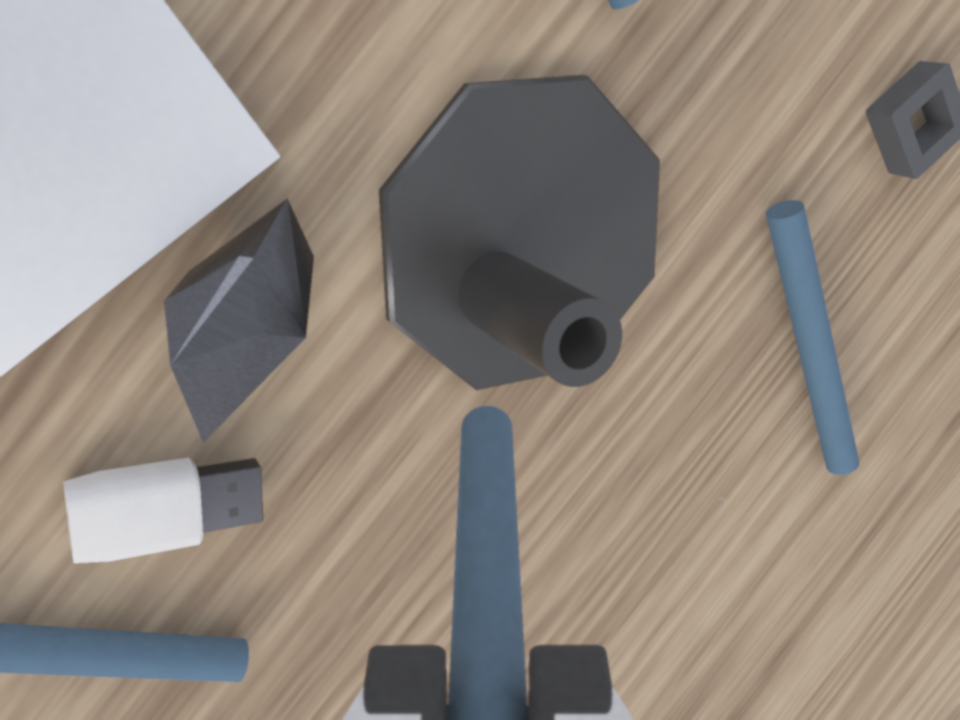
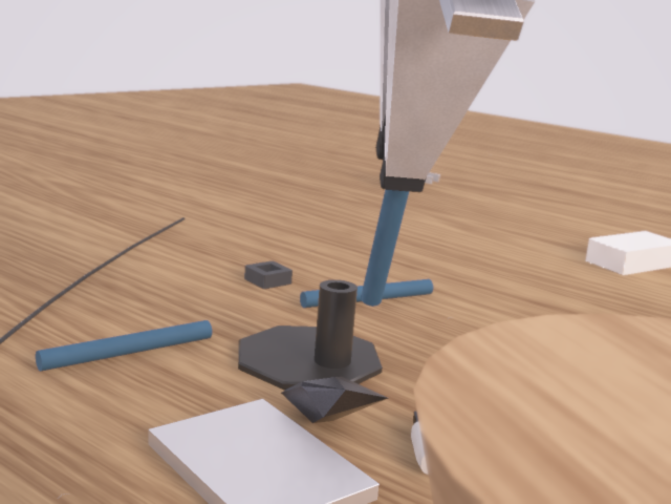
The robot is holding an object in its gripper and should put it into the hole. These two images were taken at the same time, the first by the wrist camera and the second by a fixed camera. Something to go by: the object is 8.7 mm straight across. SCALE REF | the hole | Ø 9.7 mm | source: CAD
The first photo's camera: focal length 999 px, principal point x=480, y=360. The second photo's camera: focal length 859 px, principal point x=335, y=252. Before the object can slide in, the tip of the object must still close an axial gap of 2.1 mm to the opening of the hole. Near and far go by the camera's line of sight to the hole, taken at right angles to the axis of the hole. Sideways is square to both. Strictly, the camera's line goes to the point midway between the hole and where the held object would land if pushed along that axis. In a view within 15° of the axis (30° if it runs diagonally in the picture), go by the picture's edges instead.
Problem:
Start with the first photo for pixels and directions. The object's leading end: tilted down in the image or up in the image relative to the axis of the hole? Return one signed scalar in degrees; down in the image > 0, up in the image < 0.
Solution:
-18
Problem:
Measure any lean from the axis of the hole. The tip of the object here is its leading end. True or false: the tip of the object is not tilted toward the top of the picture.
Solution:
False
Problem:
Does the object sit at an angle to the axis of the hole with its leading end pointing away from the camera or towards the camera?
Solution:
Away
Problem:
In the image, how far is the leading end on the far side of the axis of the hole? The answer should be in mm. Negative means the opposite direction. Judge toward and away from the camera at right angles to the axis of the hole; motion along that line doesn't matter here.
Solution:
-7.5
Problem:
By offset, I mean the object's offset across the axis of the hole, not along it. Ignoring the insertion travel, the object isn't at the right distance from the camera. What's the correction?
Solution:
Move it farther from the camera.
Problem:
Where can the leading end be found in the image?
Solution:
x=486, y=428
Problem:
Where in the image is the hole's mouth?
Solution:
x=583, y=343
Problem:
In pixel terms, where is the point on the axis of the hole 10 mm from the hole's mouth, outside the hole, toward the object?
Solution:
x=614, y=362
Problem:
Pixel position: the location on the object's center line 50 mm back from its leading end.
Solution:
x=487, y=615
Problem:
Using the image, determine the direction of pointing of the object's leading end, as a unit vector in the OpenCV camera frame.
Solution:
[0.00, -0.39, 0.92]
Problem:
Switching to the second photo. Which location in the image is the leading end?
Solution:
x=371, y=298
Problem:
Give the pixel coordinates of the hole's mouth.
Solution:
x=338, y=285
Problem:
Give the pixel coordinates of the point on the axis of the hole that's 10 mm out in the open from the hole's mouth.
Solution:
x=340, y=263
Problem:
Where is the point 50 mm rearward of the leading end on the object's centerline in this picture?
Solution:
x=394, y=203
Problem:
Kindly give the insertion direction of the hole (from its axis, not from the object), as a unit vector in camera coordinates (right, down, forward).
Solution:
[-0.07, 0.95, 0.29]
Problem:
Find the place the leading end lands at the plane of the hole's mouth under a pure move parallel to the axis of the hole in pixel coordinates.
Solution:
x=370, y=303
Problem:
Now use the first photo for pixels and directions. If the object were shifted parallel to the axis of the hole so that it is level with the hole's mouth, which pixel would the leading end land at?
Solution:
x=481, y=424
